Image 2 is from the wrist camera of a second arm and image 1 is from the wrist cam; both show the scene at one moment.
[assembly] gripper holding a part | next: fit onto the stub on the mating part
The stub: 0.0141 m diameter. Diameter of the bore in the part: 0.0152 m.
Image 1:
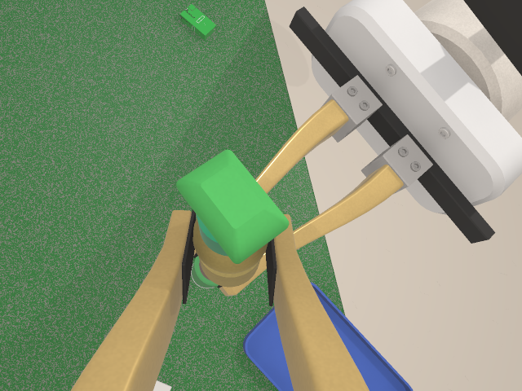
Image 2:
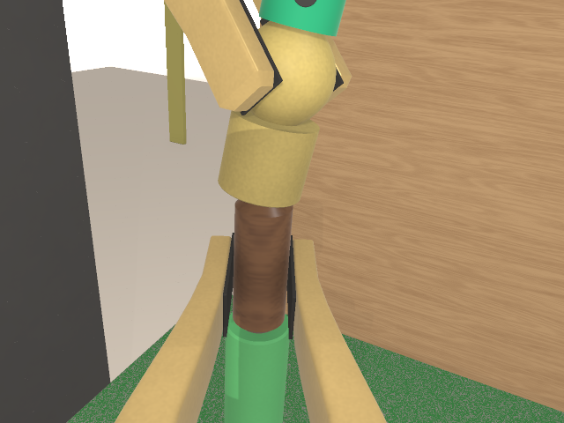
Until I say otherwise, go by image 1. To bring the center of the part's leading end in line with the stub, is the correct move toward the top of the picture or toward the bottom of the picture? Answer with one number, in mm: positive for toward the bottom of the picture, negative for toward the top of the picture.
-0.2

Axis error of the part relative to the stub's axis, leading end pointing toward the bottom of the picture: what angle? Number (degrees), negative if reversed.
8.2

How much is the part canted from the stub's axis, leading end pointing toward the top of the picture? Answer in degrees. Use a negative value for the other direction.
-8.2

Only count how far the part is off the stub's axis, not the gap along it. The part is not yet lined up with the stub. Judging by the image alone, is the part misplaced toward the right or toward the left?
Toward the right

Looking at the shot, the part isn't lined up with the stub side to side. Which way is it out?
Right

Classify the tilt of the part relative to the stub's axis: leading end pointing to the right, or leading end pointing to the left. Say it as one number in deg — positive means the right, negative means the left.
5.6

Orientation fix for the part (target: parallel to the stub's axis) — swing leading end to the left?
yes
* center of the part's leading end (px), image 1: (230, 257)
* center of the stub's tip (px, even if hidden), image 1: (223, 257)
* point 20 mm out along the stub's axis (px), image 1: (230, 251)
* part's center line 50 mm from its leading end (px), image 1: (232, 207)
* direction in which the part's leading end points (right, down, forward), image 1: [-0.08, 0.36, 0.93]
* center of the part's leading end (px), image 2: (259, 188)
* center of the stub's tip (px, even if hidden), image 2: (264, 197)
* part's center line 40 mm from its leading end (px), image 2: (301, 8)
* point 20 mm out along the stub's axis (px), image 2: (268, 114)
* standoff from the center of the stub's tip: 2.7 mm
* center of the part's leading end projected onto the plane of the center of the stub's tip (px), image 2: (259, 199)
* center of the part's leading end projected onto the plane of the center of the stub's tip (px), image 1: (229, 258)

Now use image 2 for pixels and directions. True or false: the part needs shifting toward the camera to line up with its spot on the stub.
False

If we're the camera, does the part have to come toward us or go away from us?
away from us
